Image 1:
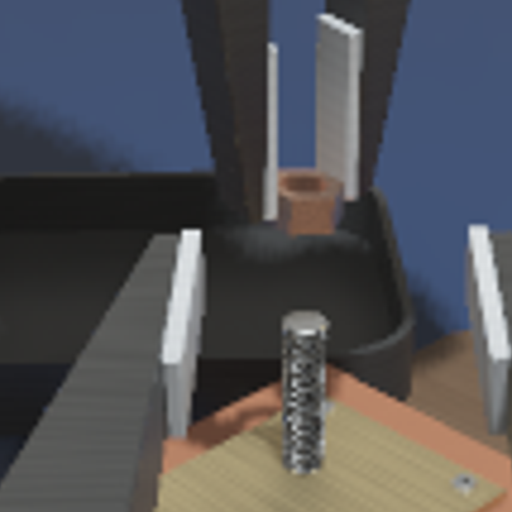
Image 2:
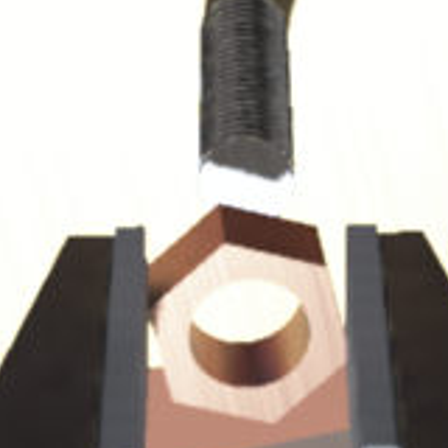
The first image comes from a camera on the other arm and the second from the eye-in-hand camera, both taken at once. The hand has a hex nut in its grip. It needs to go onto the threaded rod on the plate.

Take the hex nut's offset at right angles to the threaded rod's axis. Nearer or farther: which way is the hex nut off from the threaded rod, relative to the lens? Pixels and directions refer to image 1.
Farther
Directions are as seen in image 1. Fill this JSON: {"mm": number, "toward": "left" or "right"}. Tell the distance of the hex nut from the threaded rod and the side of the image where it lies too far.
{"mm": 0.9, "toward": "left"}
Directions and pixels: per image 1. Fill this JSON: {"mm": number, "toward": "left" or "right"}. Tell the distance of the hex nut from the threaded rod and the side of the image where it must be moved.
{"mm": 0.9, "toward": "right"}
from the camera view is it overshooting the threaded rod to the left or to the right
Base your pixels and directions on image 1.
to the left
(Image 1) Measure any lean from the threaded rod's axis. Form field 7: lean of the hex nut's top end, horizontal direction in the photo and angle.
Right, 4°
